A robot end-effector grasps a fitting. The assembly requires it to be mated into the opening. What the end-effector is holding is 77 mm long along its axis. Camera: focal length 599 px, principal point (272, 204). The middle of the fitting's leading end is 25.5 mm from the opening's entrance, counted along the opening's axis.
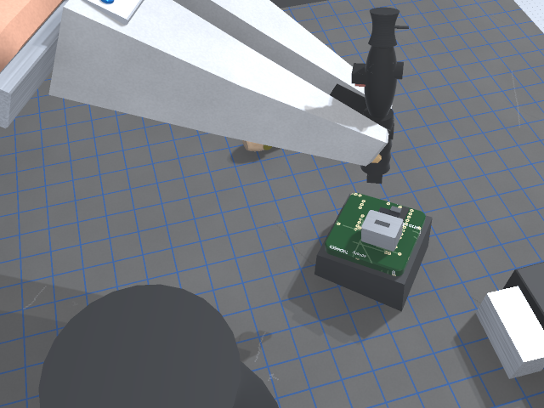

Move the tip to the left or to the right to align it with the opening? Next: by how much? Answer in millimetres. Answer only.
4.1 mm right
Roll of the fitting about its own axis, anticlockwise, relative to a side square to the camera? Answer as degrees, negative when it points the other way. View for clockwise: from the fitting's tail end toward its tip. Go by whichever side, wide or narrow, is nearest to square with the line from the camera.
-3
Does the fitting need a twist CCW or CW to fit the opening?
It needs a 15° twist CW.
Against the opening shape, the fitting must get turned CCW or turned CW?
CW
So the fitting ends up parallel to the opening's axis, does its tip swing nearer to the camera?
no
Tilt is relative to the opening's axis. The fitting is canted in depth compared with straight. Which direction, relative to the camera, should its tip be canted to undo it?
Away from the camera
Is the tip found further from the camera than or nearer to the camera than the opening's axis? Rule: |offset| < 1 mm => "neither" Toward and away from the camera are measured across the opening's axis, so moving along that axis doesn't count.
further
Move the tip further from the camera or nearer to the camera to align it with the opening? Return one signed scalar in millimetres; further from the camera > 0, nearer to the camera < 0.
-1.6
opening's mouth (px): (382, 223)
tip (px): (374, 181)
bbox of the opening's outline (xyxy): [374, 219, 390, 227]
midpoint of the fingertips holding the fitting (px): (382, 133)
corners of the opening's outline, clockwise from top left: (376, 219), (390, 223), (388, 227), (374, 223)
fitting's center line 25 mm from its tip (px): (377, 135)
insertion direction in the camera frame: [0.11, 0.65, 0.75]
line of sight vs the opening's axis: 39°
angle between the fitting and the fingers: 62°
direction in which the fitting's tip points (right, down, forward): [0.08, 0.69, 0.72]
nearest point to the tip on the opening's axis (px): (384, 184)
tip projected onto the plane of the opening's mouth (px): (373, 220)
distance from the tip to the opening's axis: 4.4 mm
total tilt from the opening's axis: 3°
